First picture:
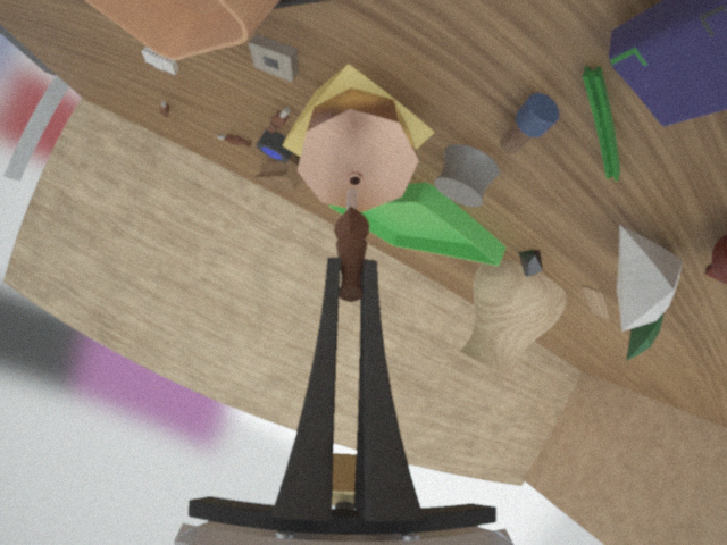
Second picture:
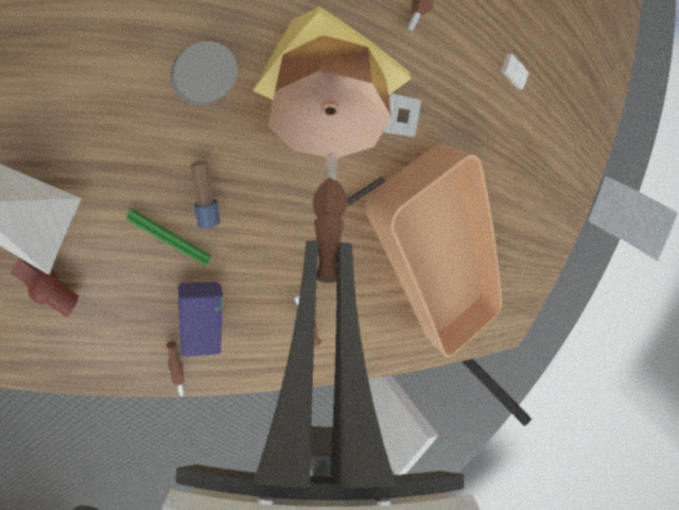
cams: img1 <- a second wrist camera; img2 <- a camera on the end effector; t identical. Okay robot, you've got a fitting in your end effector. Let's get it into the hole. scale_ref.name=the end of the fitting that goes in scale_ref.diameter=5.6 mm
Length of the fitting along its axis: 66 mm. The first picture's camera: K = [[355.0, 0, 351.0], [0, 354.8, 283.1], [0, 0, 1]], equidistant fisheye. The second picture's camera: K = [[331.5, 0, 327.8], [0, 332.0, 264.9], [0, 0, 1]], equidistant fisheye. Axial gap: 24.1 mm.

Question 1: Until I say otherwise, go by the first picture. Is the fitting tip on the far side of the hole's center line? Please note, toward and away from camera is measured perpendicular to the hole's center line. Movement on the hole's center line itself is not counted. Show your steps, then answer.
The first picture: tip at [352, 192], hole at [355, 180]
The second picture: tip at [331, 155], hole at [330, 111]
Let g be the gap along the axis, d the offset away from the first picture's camera, and s the offset to the right in the first picture
s ≈ -1.3 mm
In the first picture it looks 5.9 mm out along the axis: 0.56 g + 0.83 d = 5.9
In the second picture it looks 23.0 mm out along the axis: 0.68 g - 0.73 d + 0.01 s = 23.0
Solving: g = 24.1 mm, d = -9.1 mm
=> no
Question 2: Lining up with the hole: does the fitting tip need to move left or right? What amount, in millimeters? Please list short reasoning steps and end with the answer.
Tip at [352, 192], hole at [355, 180]
Gap along the axis ≈ 24.1 mm
Pushed straight in, it lands at [353, 167]
Its miss has a component of 2.3 px left
Scale that way ≈ 1.75 px/mm
Offset = 2.3 / 1.75 = 1.3 mm
=> 1.3 mm right
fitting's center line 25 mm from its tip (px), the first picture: [351, 223]
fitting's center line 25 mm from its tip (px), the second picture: [330, 196]
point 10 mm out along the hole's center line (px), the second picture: [329, 124]
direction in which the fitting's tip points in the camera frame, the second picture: [0.03, -0.93, 0.36]
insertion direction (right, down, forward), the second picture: [0.03, -0.94, 0.35]
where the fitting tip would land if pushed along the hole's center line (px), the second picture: [332, 122]
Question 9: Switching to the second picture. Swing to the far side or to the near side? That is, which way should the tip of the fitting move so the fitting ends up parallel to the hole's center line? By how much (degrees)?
0°
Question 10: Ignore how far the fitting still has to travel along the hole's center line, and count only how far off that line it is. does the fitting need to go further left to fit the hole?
yes
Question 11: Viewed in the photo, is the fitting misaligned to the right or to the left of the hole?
Right
